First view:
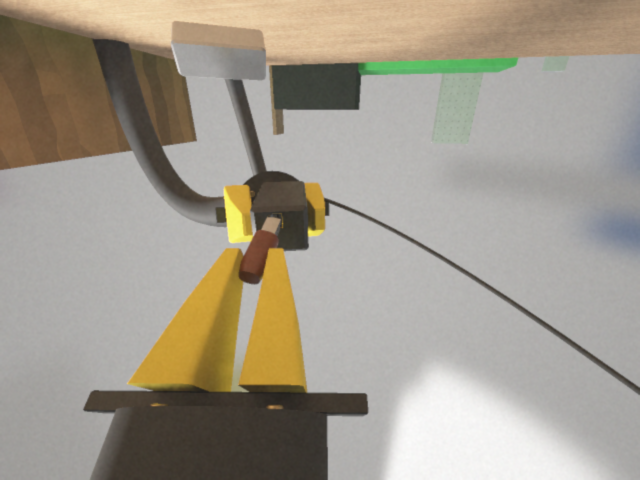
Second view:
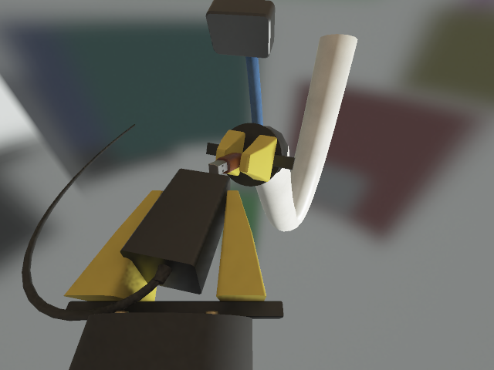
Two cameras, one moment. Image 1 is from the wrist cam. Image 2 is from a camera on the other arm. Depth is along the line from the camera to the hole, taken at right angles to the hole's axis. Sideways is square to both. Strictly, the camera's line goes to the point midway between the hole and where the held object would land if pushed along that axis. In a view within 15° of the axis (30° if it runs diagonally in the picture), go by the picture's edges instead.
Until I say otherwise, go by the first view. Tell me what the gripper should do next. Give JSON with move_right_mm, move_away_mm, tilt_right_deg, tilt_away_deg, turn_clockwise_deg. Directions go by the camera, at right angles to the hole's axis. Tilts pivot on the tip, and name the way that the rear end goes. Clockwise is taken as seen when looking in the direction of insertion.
{"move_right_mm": 0.6, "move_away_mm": 1.9, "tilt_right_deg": 9, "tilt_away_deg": -22, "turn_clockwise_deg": -11}
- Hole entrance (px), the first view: [275, 220]
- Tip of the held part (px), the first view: [273, 222]
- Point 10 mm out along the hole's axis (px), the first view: [273, 227]
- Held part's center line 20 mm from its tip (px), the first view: [261, 249]
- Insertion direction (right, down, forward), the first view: [-0.08, -0.44, 0.90]
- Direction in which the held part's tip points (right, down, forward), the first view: [0.17, -0.70, 0.70]
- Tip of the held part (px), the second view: [213, 170]
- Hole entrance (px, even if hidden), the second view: [209, 180]
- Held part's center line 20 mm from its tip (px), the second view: [228, 163]
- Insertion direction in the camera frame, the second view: [-0.18, 0.64, -0.74]
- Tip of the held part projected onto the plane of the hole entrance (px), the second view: [209, 177]
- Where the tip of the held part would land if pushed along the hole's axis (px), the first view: [274, 217]

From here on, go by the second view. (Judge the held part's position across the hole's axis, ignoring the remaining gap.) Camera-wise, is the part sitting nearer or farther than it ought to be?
nearer
